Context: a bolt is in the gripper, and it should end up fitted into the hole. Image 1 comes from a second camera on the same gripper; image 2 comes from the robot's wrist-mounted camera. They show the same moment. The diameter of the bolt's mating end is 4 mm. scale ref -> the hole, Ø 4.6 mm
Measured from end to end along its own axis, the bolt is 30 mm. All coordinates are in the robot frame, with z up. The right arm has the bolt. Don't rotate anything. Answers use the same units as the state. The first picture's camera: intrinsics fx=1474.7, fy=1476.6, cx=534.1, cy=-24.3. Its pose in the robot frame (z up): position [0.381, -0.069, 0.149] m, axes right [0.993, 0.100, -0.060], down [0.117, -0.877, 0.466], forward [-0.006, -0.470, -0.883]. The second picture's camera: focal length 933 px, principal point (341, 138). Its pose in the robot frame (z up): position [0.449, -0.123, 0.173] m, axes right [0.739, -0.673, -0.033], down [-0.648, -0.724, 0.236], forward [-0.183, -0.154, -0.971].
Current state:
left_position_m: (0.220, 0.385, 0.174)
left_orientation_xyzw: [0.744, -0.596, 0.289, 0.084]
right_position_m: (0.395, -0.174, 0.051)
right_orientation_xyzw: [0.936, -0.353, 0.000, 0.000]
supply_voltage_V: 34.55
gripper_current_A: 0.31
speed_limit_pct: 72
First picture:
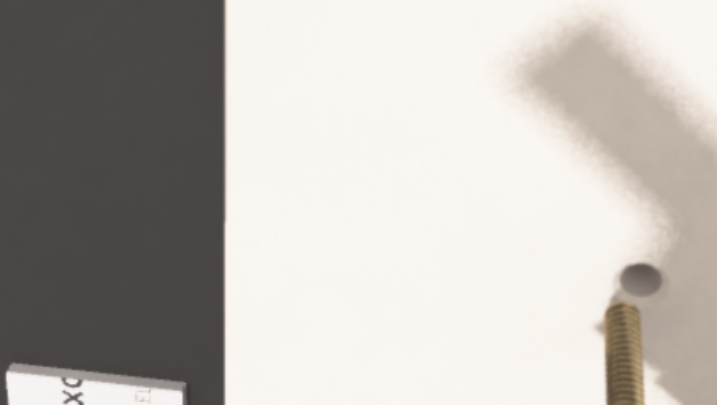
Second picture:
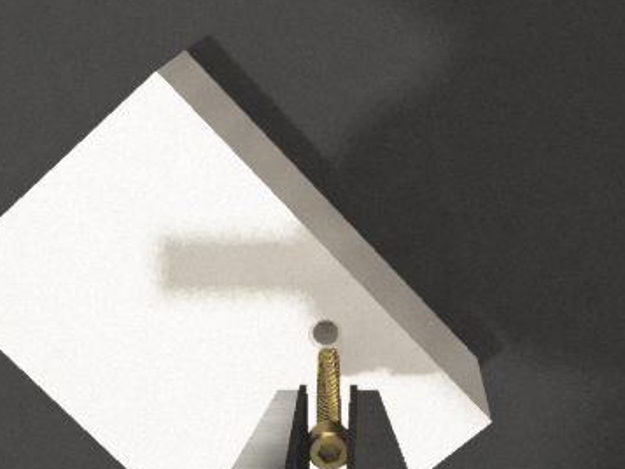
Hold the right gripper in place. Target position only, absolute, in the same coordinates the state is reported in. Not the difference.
(0.395, -0.174, 0.051)
